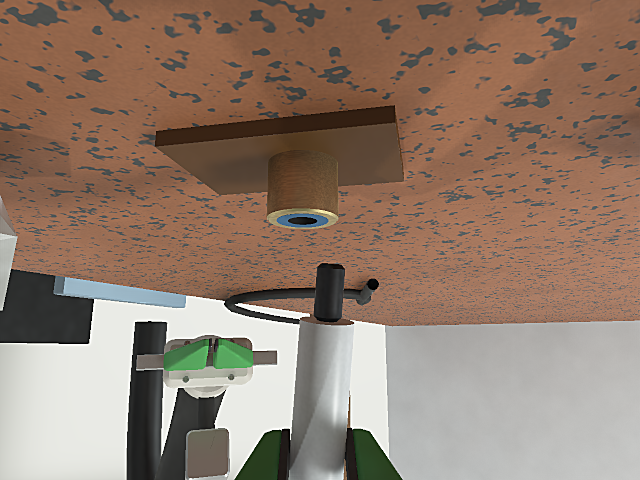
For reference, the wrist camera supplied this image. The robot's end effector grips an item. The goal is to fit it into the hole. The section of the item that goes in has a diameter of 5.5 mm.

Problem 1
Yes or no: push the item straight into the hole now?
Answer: No. Swing the item's rear end 4° right and 12° towards the camera, pivoting on its leading end. Move the item 5.7 mm left. Then guide it straight in.
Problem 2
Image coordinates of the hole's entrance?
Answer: (302, 220)
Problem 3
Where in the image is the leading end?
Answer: (331, 263)
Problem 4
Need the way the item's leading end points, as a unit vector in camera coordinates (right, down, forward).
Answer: [0.07, -1.00, 0.03]
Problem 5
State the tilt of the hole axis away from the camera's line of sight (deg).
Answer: 75
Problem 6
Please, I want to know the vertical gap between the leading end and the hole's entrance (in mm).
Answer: 8.6
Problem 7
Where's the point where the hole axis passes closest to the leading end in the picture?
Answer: (302, 263)
